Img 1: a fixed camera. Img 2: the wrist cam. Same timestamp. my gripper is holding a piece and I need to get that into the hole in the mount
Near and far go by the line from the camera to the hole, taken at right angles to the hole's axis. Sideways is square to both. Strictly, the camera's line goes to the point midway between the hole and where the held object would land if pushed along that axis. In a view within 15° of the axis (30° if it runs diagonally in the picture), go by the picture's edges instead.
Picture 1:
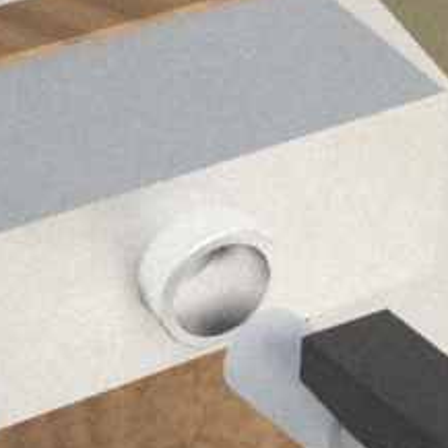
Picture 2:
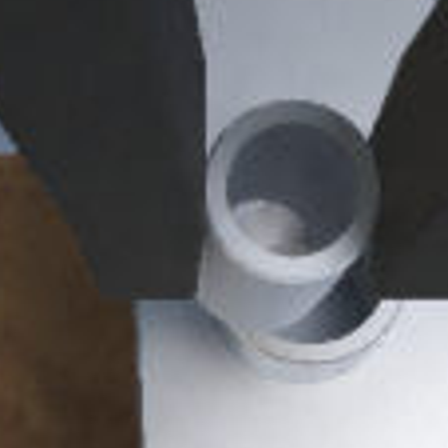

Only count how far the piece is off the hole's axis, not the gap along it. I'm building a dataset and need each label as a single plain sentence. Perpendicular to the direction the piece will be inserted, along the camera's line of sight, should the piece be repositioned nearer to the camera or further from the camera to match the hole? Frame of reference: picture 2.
It should be repositioned further from the camera.

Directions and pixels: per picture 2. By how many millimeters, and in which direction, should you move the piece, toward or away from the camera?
4 mm away from the camera

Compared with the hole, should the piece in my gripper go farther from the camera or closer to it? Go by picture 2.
It should go farther from the camera.

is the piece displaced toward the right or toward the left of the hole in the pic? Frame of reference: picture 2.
toward the left

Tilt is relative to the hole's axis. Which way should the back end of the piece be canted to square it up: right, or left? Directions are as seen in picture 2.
It should be canted left.

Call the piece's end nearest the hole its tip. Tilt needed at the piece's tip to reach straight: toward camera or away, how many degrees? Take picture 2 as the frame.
Toward, 7.9°

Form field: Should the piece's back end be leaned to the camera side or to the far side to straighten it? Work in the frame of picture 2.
The back end should be leaned 7.9° to the far side.

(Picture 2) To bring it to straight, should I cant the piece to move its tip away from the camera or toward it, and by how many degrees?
Tip toward the camera, 7.9°
